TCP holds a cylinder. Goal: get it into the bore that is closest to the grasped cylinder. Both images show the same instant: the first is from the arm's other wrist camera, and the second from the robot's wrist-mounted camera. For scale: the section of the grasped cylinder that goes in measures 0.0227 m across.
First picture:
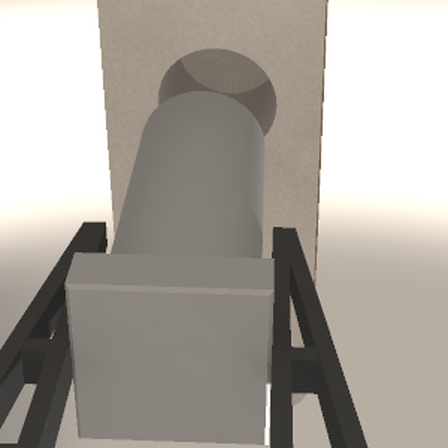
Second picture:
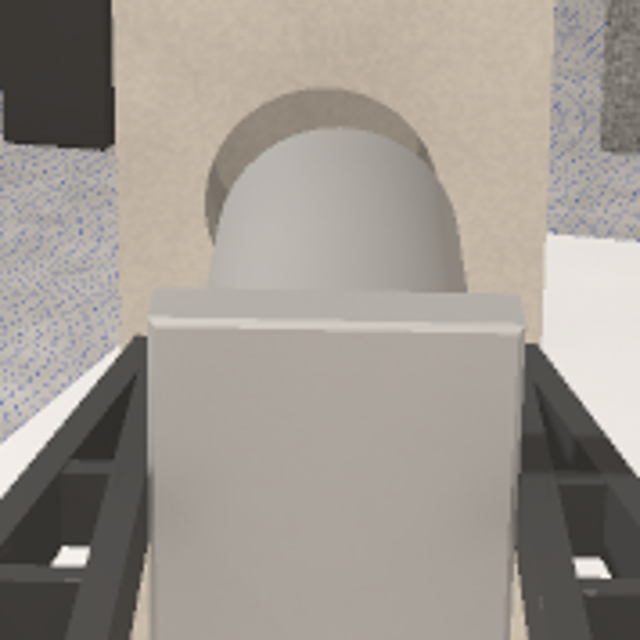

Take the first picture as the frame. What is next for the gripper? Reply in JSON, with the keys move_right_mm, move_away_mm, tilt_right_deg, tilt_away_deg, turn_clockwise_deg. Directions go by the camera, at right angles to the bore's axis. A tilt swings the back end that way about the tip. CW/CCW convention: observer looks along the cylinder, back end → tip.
{"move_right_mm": 0.8, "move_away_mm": -0.8, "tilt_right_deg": -2, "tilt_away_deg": 1, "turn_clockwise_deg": 0}
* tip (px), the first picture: (203, 147)
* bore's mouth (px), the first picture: (217, 103)
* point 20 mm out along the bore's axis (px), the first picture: (206, 152)
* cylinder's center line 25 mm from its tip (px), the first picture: (192, 221)
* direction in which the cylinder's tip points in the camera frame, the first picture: [0.04, -0.46, 0.88]
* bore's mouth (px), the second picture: (322, 204)
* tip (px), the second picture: (337, 246)
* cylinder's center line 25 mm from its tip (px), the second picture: (336, 333)
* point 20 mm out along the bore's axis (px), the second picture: (329, 262)
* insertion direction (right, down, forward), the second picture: [-0.02, -0.34, 0.94]
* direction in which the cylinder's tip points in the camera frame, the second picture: [0.02, -0.35, 0.94]
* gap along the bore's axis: 16.8 mm
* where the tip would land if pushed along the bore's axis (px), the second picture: (331, 198)
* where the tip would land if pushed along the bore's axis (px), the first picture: (212, 106)
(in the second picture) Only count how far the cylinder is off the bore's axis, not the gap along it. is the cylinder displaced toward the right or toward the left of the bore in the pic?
toward the right
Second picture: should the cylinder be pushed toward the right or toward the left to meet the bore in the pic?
toward the left
